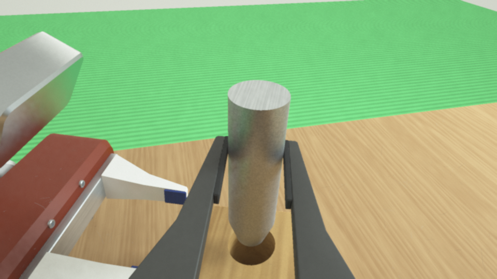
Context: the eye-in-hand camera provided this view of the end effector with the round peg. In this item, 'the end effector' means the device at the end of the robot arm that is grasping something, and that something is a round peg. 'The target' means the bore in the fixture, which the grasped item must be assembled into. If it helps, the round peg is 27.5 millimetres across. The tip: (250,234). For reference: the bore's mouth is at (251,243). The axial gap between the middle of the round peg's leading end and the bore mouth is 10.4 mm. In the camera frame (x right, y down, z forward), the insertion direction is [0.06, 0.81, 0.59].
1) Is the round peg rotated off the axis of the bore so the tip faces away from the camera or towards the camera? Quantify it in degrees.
1° away
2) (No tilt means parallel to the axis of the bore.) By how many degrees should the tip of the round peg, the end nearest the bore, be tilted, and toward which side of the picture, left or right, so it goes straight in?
6° to the right
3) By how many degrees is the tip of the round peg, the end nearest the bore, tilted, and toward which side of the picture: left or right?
6° to the left
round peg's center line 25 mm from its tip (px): (252,207)
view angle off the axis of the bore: 36°
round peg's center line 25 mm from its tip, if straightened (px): (248,207)
